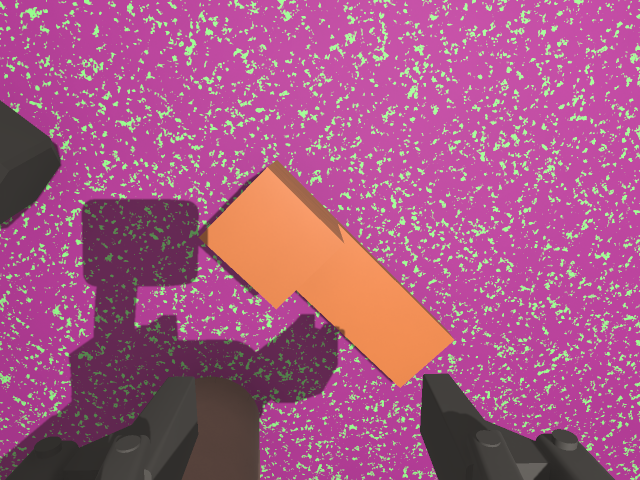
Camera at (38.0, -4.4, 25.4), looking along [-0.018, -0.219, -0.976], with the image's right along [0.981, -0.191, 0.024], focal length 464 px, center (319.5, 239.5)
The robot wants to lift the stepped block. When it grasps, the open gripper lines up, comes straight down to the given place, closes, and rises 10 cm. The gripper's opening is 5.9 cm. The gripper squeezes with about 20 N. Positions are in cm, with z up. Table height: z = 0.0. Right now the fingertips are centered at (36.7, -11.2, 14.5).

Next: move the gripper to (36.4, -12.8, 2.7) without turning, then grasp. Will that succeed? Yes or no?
No

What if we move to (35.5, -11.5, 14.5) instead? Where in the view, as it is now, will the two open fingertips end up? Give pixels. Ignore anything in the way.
(156, 427) and (379, 423)

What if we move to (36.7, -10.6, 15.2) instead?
(184, 403) and (424, 400)

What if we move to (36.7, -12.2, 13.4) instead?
(213, 414) and (417, 412)

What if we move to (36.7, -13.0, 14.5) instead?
(213, 467) and (431, 463)

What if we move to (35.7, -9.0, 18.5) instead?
(47, 439) and (401, 434)

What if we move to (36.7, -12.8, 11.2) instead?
(230, 395) and (404, 393)

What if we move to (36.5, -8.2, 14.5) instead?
(160, 302) and (398, 300)

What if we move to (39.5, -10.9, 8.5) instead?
(301, 298) and (454, 297)
